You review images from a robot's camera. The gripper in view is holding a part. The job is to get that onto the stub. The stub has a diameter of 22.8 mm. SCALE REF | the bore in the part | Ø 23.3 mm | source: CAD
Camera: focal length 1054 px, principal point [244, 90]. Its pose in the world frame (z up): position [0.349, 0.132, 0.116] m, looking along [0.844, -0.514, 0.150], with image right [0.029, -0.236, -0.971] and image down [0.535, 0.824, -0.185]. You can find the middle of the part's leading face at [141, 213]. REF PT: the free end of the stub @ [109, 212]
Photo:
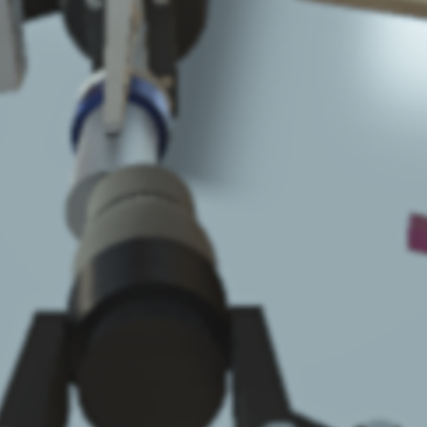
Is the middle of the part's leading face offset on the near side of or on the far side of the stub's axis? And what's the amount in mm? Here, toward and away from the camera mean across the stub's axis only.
Near side, 4.0 mm
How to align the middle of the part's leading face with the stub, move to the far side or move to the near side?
Far side
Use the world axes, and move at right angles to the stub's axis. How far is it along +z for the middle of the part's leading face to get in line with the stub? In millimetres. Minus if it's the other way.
+7.9
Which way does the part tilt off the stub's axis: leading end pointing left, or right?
Left
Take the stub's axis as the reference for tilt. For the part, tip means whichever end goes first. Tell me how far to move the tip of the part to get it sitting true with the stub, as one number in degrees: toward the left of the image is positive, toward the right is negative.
-3°
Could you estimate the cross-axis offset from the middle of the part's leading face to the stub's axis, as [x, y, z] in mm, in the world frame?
[1.6, 4.3, 7.9]
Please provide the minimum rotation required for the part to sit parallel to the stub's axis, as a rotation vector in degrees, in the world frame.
[2, 2, -1]
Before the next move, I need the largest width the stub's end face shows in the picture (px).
89 px
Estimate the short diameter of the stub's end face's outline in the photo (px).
81 px
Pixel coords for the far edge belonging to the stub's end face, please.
[104, 252]
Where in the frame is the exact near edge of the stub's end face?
[113, 171]
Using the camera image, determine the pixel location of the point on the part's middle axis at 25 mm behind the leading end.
[144, 257]
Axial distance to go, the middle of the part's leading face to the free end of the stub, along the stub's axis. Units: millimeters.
7.4 mm
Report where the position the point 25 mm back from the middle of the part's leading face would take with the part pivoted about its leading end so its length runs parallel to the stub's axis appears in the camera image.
[138, 258]
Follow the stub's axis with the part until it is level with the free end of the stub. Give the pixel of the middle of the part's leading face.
[142, 201]
